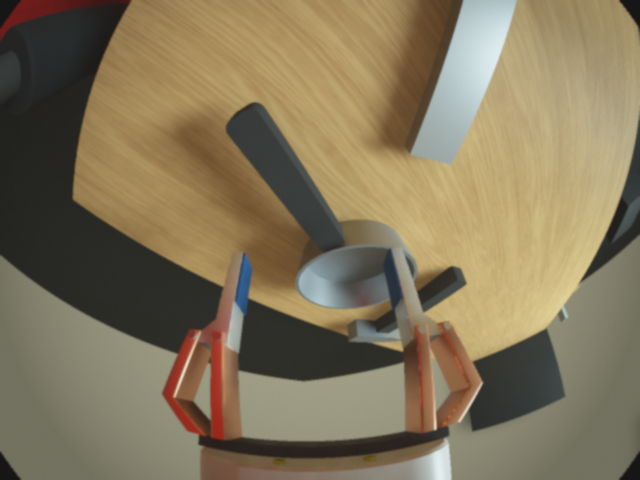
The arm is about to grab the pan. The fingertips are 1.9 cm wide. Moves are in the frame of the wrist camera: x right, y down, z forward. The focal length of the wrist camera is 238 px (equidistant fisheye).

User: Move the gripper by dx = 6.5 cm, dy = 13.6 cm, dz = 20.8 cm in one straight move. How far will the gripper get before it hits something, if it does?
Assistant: All the way
